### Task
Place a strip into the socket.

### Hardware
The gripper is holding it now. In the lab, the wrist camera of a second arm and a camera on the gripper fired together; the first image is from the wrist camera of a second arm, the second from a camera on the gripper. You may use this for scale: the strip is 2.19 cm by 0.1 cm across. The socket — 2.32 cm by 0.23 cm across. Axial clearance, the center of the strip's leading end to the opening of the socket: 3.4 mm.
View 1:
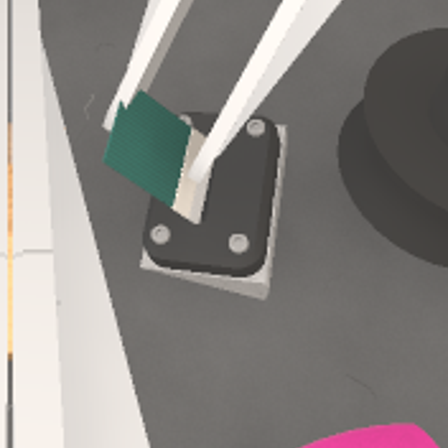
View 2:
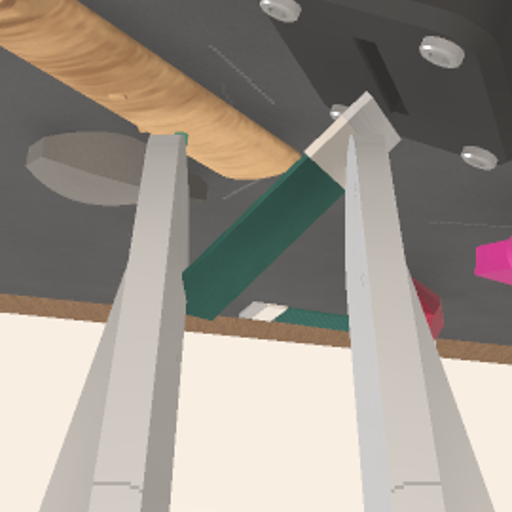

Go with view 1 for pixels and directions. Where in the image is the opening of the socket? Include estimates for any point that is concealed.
[207, 179]
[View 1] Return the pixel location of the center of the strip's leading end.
[206, 184]
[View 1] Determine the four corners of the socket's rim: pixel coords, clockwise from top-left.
[209, 141], [218, 141], [204, 220], [195, 219]
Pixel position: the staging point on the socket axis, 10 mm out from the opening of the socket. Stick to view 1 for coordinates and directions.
[199, 159]
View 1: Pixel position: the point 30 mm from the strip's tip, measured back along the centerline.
[129, 130]
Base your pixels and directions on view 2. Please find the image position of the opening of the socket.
[383, 81]
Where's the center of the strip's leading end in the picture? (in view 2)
[385, 117]
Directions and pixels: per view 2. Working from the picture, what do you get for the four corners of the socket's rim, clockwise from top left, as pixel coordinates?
[354, 38], [373, 43], [408, 118], [392, 113]
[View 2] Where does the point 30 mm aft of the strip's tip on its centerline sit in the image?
[213, 284]
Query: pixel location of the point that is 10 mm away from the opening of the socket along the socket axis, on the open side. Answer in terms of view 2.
[352, 154]
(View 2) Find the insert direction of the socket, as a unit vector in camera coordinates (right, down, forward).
[0.40, -0.90, 0.19]
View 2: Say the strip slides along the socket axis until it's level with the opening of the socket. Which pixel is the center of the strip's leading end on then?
[395, 93]
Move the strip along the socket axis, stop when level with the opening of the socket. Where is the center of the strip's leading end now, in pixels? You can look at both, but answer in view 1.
[208, 190]
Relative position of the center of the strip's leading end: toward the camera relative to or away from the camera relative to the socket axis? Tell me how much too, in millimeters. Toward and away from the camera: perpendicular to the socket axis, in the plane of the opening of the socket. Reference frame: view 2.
away, 2.8 mm
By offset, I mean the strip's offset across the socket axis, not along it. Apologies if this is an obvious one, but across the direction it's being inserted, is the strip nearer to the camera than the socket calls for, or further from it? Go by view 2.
further
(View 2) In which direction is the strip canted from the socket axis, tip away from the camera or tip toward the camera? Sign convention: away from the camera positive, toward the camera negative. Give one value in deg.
-13
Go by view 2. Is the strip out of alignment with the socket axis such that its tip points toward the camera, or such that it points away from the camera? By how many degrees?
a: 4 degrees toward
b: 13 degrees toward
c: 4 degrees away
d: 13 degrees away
b
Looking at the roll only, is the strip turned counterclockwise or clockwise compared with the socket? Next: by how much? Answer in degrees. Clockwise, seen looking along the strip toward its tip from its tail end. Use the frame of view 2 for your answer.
clockwise, 6 degrees
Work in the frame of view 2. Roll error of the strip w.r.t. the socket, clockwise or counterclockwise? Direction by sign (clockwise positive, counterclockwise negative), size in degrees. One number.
+6
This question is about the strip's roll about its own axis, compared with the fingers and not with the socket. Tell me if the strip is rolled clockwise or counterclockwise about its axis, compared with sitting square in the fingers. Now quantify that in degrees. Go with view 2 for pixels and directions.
counterclockwise, 22 degrees
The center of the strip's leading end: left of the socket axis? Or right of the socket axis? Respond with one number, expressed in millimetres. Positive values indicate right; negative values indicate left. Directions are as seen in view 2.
+1.9
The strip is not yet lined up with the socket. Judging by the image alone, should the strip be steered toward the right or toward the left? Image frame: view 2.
Toward the left
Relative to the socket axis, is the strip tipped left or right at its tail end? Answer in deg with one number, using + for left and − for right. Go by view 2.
+23
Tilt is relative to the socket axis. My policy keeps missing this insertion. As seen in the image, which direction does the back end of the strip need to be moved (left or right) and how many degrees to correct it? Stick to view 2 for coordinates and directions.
Right, 23 degrees
